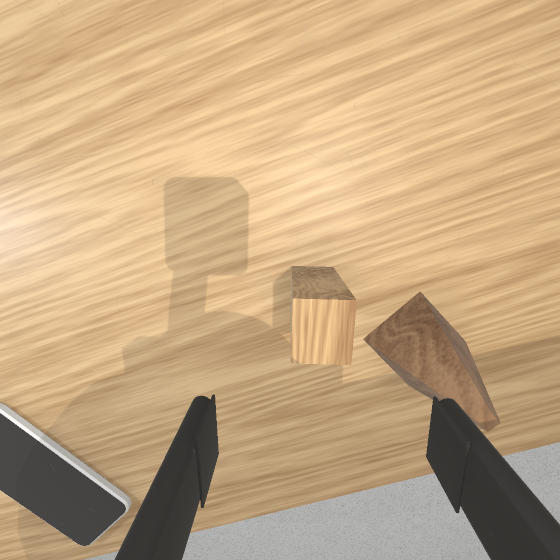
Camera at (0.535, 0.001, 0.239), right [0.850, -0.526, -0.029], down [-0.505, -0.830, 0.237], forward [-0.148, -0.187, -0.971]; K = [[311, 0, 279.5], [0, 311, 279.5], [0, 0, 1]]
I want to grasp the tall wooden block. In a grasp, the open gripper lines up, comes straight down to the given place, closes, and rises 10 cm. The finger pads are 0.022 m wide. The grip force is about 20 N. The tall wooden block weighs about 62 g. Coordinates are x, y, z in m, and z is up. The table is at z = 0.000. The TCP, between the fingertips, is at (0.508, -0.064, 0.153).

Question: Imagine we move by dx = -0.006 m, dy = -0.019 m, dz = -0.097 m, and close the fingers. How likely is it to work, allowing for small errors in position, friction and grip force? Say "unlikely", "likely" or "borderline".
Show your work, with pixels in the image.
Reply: Open fingertips: (259, 346) and (366, 346)
Their height above the table: 0.056 m
Way in: clear.
The fingers overlap it by 0.031 m from their tips.
Width at the pads: 0.032 m
Once gripped, the pads press on it head-on.
Weight: about 62 g
Center of mass: (315, 306), 0.017 m horizontally from the middle of where it's gripped
The pads can hold that.
Answer: likely

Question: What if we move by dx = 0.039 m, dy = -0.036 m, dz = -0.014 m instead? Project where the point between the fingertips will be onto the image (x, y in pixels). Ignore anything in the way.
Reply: (459, 425)

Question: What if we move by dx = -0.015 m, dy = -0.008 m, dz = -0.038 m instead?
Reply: (294, 395)

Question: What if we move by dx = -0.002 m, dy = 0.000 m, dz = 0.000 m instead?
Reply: (316, 428)

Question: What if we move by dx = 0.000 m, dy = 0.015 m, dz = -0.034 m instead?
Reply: (296, 343)
